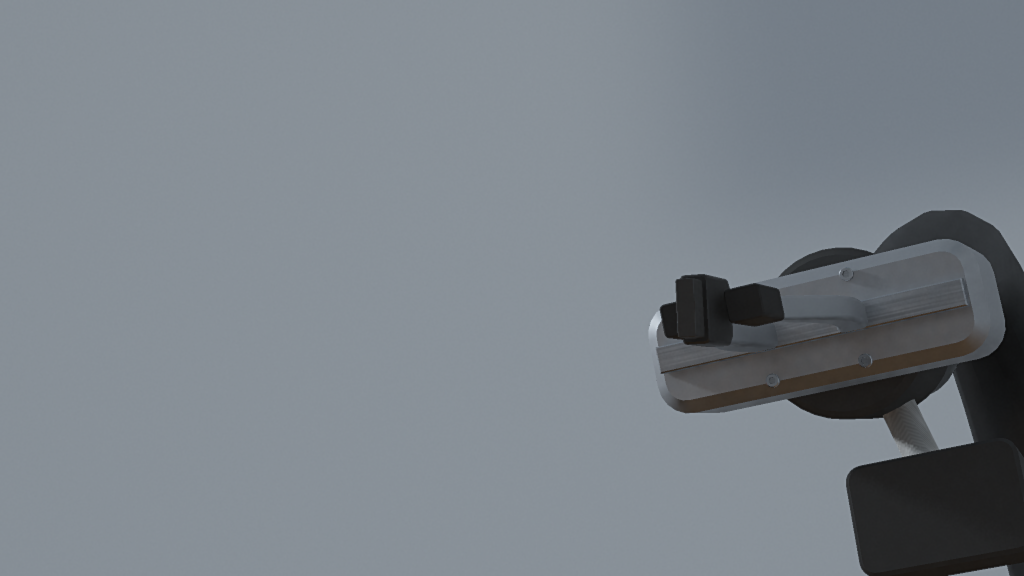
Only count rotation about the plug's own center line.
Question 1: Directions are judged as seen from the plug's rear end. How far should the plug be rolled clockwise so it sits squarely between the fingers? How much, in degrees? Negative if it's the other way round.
9
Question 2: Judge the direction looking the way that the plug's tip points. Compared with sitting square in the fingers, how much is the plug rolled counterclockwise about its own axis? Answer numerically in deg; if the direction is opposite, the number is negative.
9
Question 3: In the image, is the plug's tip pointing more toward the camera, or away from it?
Toward
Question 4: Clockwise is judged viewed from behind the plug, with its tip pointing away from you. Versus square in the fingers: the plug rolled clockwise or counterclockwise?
Counterclockwise
